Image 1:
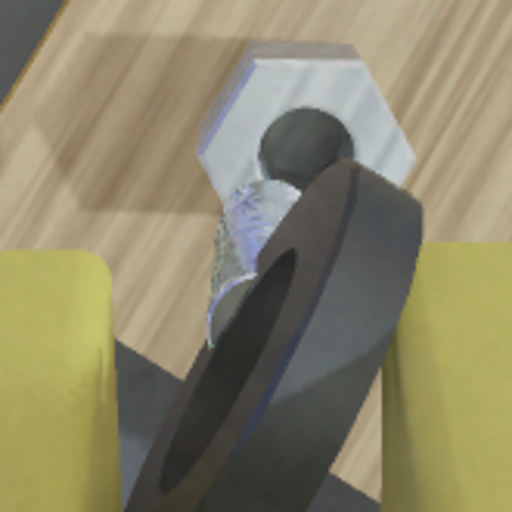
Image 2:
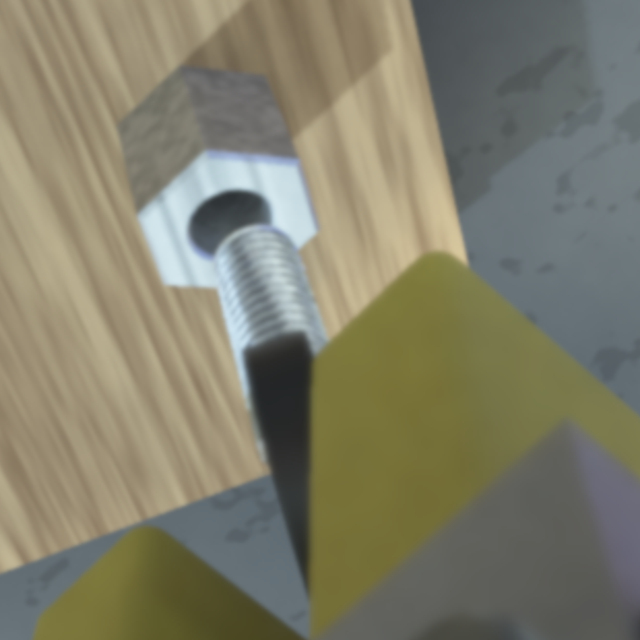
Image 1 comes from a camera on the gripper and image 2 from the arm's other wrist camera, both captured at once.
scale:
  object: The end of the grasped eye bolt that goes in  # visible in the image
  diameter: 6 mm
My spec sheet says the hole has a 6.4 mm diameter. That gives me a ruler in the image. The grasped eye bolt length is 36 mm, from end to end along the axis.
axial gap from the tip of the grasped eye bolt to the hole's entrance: 0.8 cm
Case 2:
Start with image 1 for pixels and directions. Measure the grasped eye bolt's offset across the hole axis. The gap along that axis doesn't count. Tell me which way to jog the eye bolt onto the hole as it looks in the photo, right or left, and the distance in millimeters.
Right, 3 millimeters
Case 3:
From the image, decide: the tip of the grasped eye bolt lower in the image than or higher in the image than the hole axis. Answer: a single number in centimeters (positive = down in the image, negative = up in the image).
0.3
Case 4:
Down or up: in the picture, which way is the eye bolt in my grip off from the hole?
down
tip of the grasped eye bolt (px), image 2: (255, 258)
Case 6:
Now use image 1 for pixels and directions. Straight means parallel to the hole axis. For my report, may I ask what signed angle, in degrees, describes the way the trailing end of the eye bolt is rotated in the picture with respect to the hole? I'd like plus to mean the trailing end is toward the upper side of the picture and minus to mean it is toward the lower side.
-5°
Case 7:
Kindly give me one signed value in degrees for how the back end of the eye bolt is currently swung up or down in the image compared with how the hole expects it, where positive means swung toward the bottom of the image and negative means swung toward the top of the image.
+5°
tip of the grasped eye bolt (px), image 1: (267, 225)
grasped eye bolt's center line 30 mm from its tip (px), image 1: (260, 435)
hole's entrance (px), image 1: (307, 157)
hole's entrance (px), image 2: (232, 226)
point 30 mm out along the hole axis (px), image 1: (333, 265)
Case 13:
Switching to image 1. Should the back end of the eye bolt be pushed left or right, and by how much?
Right, 2°
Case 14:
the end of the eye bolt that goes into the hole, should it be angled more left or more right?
left
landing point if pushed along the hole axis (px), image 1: (265, 199)
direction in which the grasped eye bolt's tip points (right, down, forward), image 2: [-0.22, -0.43, 0.87]
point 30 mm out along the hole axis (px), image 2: (336, 558)
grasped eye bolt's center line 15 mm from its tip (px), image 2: (299, 409)
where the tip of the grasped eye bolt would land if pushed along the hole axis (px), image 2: (231, 185)
